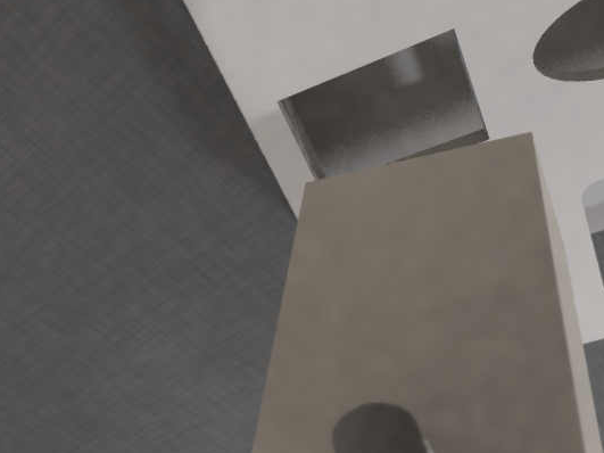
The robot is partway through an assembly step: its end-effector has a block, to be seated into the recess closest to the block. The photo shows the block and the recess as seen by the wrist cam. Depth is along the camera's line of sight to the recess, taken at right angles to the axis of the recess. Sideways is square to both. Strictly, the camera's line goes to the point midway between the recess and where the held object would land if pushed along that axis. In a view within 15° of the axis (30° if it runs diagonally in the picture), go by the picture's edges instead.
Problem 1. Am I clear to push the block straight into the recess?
Not yet. Swing the block's tail end 13° right and 6° toward the camera, pivoting on its tip. Move the block 3.7 mm left and 2.9 mm toward the camera. Then guide it straight in.
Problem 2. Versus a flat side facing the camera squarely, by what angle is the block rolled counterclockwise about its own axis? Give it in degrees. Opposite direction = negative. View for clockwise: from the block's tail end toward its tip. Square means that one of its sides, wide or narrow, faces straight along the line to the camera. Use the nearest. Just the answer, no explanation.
16
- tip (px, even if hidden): [432, 211]
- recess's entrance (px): [383, 120]
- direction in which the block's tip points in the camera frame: [0.23, -0.67, 0.70]
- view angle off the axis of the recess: 29°
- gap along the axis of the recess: 36.9 mm
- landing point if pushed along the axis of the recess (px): [402, 125]
